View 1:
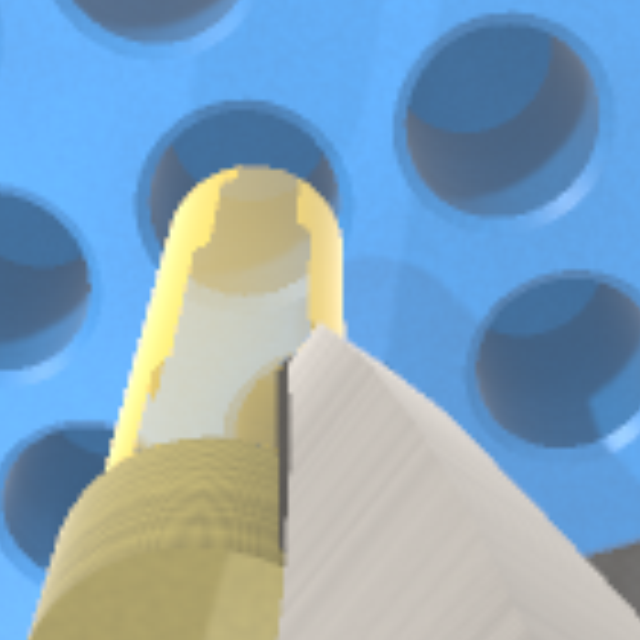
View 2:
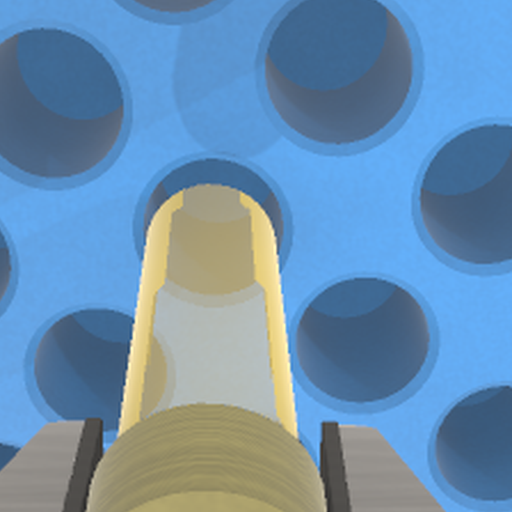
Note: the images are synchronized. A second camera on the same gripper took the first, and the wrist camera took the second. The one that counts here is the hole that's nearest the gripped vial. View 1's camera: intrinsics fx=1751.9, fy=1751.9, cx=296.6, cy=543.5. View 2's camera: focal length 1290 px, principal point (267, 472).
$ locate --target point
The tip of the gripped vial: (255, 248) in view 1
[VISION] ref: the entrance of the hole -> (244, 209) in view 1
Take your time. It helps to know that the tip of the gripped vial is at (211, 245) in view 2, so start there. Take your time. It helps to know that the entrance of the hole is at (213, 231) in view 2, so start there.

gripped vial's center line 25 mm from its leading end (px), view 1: (242, 350)
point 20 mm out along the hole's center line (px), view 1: (240, 278)
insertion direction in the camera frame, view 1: [-0.01, -0.46, 0.89]
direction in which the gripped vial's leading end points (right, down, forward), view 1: [0.02, -0.46, 0.89]
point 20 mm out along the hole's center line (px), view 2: (209, 284)
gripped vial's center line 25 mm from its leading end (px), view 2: (210, 325)
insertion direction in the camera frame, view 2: [-0.02, -0.47, 0.88]
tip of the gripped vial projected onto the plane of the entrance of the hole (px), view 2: (212, 221)
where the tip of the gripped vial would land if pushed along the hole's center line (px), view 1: (256, 216)
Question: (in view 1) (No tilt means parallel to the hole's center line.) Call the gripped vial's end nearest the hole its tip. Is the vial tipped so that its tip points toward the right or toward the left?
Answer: Its tip points toward the right.
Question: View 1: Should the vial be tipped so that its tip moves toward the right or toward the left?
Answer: Its tip should move toward the left.
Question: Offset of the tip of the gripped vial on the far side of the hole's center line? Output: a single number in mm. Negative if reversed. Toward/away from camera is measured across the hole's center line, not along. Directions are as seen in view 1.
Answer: +1
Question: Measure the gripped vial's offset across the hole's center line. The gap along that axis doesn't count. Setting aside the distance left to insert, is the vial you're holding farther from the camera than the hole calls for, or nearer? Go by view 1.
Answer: Farther
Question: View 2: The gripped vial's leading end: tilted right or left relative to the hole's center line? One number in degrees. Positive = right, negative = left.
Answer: -1
